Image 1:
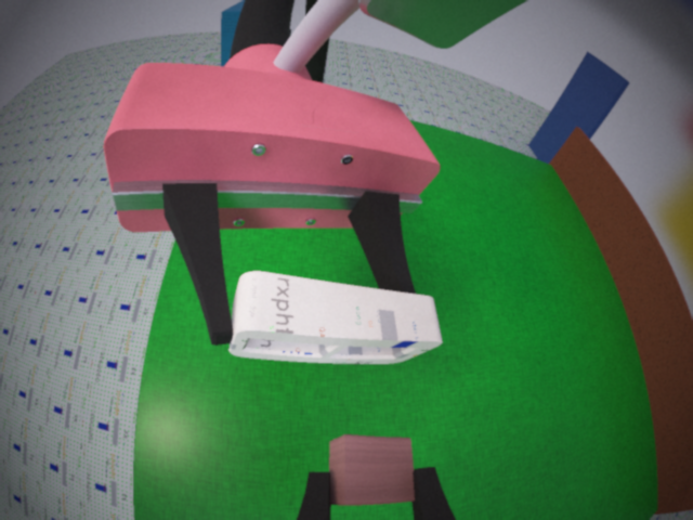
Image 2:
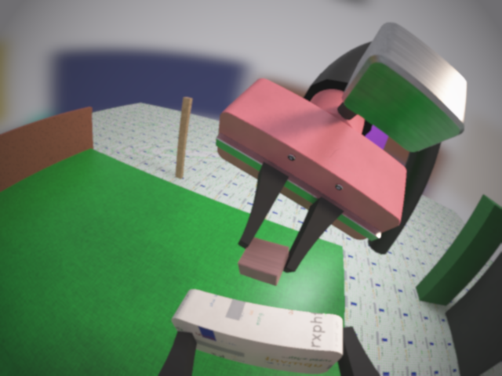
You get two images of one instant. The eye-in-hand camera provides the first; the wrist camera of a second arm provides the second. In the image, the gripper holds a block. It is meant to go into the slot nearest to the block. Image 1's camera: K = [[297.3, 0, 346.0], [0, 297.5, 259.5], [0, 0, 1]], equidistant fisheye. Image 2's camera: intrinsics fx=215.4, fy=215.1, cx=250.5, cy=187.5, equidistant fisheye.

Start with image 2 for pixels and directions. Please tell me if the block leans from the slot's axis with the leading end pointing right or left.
Left
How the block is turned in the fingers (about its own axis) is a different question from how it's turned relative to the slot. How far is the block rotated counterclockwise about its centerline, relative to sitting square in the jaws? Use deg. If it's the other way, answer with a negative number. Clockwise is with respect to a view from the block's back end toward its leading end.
-25
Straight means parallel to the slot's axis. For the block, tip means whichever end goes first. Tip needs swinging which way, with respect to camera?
Toward the camera.
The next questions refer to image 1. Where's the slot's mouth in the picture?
[373, 353]
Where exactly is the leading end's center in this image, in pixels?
[370, 439]
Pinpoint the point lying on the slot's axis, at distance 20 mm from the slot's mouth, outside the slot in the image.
[379, 413]
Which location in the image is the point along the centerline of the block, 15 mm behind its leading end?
[372, 486]
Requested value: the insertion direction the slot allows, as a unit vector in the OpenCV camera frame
[-0.07, -0.85, 0.52]
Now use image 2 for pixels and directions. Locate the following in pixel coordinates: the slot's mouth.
[233, 317]
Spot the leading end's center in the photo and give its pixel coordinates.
[257, 275]
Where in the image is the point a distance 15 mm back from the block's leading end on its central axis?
[267, 254]
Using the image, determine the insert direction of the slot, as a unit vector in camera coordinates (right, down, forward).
[-0.25, 0.42, -0.87]
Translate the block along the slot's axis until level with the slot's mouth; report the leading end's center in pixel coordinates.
[242, 319]
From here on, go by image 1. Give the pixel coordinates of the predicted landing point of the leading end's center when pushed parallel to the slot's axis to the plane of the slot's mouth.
[362, 353]
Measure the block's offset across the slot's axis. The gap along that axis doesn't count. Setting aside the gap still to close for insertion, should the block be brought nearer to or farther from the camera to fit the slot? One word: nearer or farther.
farther
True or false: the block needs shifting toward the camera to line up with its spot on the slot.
False
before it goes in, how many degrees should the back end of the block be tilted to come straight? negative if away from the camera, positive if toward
-15°
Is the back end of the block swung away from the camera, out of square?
No
